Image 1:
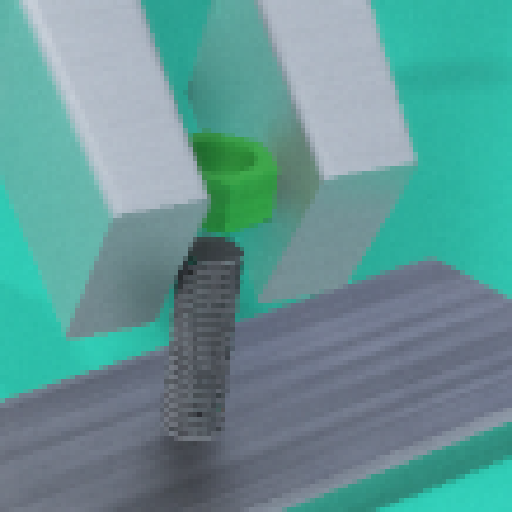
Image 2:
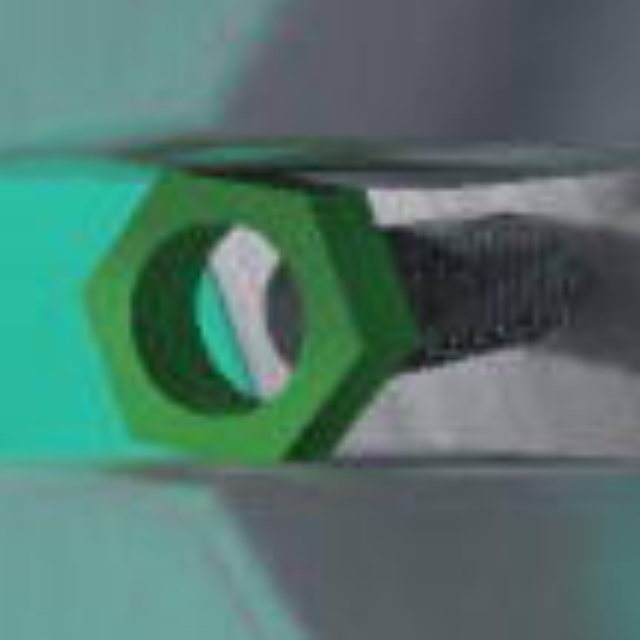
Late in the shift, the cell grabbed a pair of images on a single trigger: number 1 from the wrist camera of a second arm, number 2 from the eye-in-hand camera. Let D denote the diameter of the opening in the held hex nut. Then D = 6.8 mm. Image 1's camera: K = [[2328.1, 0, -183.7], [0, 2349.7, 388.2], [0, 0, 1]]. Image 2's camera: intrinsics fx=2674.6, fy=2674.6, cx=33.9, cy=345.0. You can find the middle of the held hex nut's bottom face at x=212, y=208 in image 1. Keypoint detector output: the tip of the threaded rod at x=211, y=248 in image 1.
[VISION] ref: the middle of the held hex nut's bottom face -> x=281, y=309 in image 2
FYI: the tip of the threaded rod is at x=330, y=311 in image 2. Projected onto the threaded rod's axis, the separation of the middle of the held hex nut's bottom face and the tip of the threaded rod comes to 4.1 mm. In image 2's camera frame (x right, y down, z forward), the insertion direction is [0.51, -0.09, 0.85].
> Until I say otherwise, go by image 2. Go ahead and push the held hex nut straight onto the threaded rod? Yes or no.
Yes. It's lined up and straight, so slide it straight on.
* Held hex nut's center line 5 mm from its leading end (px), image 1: x=218, y=157
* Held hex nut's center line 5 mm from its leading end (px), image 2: x=216, y=320
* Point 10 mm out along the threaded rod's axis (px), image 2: x=207, y=334
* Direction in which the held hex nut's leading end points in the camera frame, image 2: [0.52, -0.08, 0.85]
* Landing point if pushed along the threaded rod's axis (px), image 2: x=329, y=301
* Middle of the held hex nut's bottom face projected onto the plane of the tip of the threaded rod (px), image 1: x=207, y=249
